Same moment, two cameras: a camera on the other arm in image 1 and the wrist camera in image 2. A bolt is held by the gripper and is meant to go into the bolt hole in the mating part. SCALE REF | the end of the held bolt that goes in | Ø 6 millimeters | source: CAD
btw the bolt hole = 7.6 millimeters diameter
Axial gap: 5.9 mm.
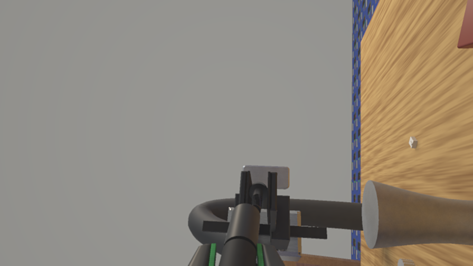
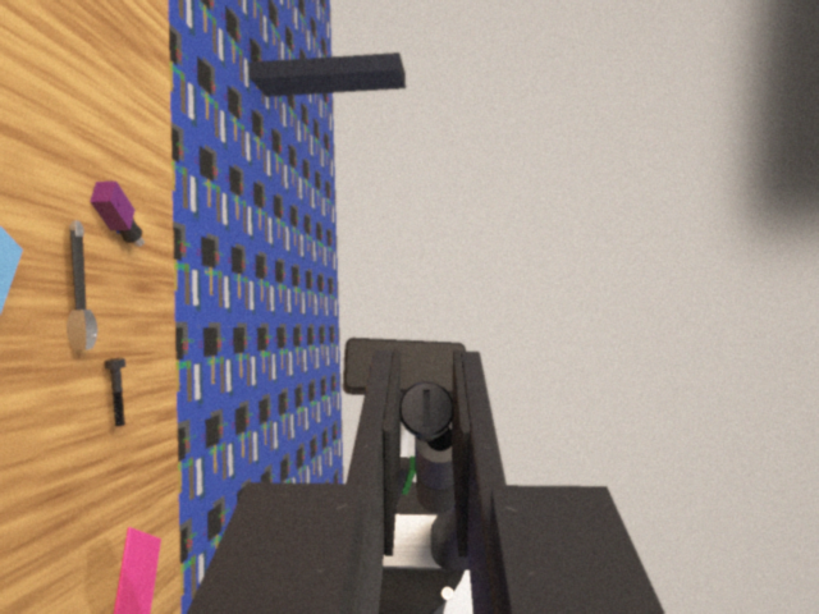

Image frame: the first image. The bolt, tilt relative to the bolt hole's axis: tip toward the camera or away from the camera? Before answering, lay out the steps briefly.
Tip at (255, 210)
30 mm back along its center line: (258, 194)
If it were straight, that would be at (258, 183)
The difference has a component of 10.4 px away from the camera
At about 1.52 px/mm, that's 10.4 / 1.52 = 6.8 mm
Its back end leans asin(6.8 / 30) = 13° that way, so its tip points toward the camera
So: toward
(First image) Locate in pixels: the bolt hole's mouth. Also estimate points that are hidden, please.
(246, 216)
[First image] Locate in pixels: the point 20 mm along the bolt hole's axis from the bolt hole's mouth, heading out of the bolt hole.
(249, 195)
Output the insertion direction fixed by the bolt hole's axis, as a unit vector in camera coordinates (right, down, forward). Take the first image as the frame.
[-0.13, 0.28, -0.95]
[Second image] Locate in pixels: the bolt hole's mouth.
(440, 437)
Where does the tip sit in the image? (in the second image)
(425, 430)
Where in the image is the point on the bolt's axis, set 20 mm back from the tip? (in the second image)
(425, 420)
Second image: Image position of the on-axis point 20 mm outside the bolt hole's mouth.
(441, 409)
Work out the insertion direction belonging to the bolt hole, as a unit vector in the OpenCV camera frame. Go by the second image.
[0.02, 0.49, 0.87]
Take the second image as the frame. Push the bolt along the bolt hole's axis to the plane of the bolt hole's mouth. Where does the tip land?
(425, 438)
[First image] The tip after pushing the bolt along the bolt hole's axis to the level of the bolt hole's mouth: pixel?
(254, 216)
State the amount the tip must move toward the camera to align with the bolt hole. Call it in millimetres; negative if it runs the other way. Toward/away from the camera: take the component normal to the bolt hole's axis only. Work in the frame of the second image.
-0.3
